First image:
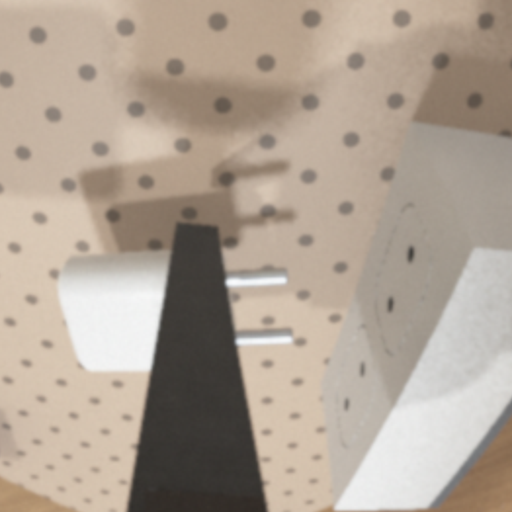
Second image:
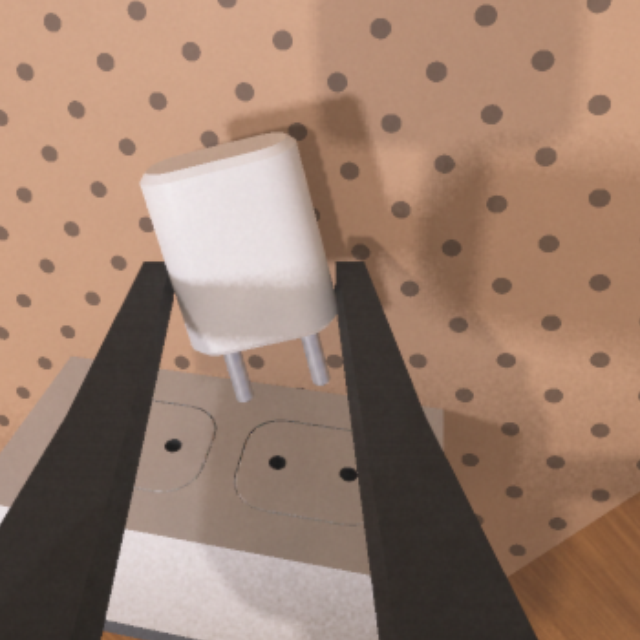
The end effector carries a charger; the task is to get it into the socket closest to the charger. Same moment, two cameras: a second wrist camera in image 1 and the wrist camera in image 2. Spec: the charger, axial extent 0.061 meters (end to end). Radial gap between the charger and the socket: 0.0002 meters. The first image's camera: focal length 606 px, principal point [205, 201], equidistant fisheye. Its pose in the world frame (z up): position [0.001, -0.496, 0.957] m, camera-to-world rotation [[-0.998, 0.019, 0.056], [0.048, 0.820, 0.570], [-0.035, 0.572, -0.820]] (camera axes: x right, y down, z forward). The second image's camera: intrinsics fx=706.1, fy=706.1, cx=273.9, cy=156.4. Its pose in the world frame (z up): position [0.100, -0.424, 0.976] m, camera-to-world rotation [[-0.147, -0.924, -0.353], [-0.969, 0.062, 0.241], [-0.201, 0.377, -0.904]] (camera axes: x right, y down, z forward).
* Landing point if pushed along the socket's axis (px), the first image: [397, 314]
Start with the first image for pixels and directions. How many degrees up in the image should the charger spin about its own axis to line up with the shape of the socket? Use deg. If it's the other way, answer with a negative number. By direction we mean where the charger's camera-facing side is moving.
-12
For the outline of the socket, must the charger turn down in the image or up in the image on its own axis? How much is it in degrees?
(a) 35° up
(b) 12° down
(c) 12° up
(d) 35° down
b
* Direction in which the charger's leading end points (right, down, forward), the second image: [0.25, 0.94, 0.24]
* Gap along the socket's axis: 31 mm
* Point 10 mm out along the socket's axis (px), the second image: [313, 439]
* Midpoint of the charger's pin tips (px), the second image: [283, 389]
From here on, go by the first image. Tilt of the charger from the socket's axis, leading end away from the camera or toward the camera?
Toward
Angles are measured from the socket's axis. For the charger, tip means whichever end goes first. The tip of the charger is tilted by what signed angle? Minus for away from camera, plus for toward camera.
+14°
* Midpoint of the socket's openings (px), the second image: [312, 468]
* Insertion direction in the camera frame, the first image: [0.99, 0.11, 0.03]
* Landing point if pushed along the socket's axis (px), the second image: [283, 484]
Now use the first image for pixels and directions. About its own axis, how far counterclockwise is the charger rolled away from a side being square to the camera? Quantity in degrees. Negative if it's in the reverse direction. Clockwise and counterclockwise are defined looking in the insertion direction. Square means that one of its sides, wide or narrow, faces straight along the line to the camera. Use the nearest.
-33
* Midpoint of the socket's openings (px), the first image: [400, 280]
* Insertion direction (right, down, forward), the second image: [0.00, 0.92, 0.39]
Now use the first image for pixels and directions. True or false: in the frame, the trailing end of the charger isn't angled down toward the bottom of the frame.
False
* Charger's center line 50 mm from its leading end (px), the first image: [112, 313]
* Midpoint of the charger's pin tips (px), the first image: [290, 306]
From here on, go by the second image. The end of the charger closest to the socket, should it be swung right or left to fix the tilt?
It should be swung left.
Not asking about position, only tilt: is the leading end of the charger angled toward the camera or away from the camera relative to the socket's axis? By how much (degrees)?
Toward, 7°
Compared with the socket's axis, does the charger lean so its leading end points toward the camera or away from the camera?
Toward
